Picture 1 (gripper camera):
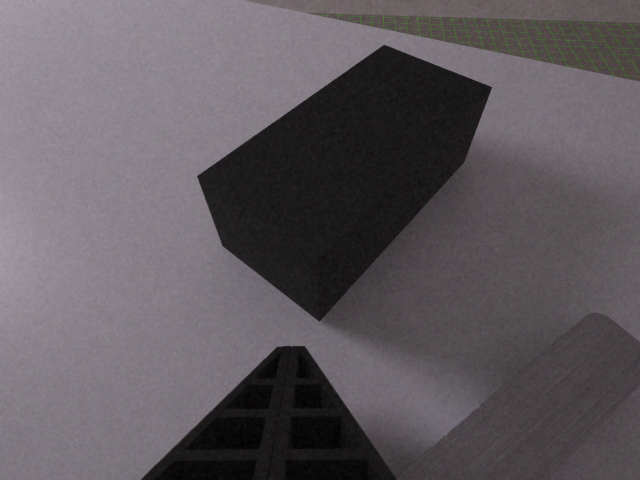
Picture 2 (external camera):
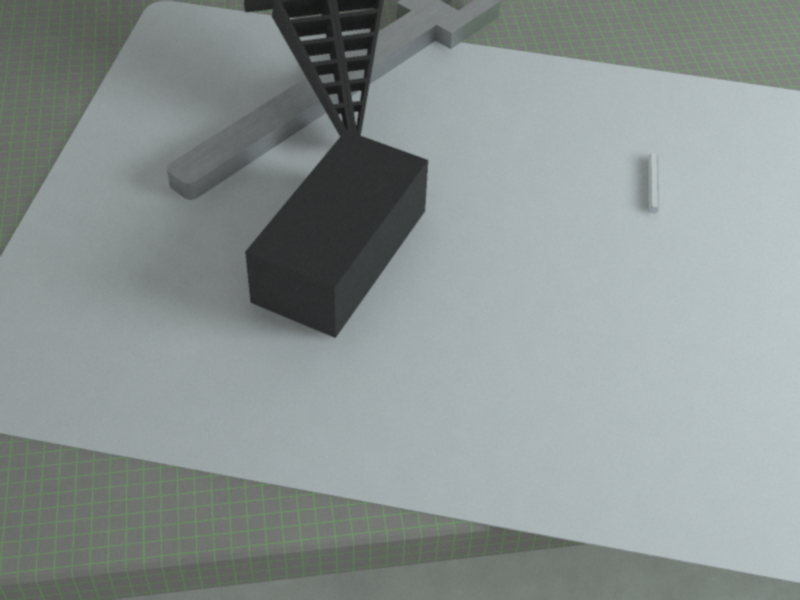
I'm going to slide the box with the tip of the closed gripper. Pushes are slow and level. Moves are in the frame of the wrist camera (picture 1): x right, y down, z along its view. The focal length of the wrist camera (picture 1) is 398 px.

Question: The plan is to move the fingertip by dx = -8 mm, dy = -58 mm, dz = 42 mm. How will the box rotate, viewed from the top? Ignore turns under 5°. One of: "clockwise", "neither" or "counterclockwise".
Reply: clockwise
